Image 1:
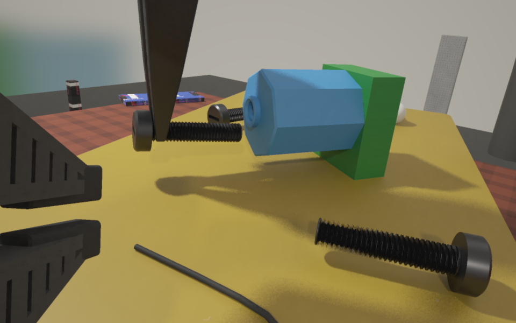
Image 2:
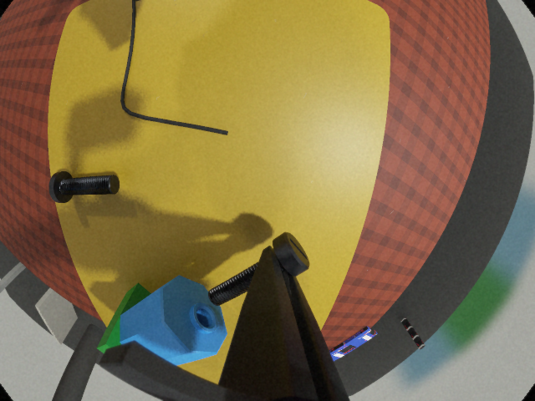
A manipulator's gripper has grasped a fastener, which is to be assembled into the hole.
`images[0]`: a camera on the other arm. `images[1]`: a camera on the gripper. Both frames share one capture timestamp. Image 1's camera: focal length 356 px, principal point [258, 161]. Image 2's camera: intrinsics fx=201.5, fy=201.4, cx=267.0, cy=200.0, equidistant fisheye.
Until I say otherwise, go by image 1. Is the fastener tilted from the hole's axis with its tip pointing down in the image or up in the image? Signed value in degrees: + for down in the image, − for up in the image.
+3.9
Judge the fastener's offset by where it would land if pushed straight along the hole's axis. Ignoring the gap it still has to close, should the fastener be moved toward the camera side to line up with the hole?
Yes
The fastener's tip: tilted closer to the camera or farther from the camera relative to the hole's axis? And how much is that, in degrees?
2.5° farther
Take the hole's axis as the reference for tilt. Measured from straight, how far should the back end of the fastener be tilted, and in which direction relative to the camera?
2.5°, away from the camera
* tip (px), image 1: [239, 132]
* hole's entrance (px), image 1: [248, 111]
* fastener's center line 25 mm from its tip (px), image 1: [209, 132]
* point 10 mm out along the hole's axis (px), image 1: [237, 111]
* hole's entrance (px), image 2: [206, 317]
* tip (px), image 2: [214, 297]
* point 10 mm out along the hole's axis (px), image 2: [214, 312]
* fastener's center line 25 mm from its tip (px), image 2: [236, 286]
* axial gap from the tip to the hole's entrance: 7.6 mm
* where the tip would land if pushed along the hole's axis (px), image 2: [208, 300]
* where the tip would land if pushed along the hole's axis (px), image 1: [247, 132]
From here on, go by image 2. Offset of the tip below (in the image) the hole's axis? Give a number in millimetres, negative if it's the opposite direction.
-10.9
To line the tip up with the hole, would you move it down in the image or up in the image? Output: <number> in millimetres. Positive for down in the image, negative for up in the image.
+10.9
